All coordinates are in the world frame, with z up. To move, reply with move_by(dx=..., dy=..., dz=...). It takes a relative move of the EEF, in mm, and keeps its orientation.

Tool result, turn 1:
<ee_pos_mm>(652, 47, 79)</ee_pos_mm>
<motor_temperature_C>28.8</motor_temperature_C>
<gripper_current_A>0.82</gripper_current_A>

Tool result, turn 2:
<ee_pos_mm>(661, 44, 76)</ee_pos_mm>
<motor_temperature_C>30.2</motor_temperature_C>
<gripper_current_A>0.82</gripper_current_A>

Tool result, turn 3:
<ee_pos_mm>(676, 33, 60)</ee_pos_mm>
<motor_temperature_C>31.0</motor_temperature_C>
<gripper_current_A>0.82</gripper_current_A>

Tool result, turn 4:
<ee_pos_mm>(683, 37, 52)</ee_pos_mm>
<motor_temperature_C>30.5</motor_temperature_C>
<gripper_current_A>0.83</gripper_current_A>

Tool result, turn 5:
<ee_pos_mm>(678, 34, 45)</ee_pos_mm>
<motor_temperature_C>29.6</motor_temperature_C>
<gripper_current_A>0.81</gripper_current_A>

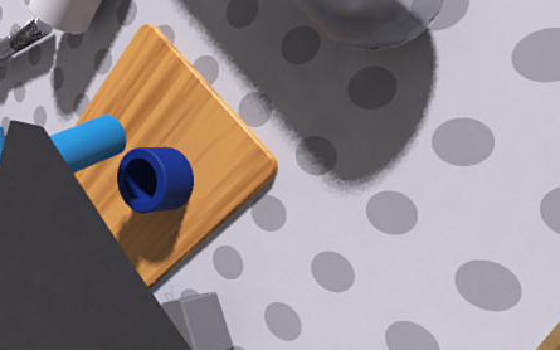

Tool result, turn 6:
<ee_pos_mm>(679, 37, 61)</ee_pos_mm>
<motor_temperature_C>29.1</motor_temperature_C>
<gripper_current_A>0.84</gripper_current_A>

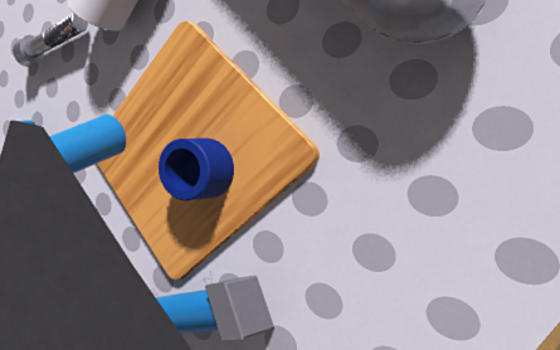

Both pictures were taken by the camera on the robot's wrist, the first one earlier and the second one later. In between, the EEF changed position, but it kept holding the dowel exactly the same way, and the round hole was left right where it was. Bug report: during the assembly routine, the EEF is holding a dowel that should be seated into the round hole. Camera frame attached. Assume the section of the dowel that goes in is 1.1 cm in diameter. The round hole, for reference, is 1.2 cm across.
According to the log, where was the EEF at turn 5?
(678, 34, 45)
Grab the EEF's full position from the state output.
(679, 37, 61)
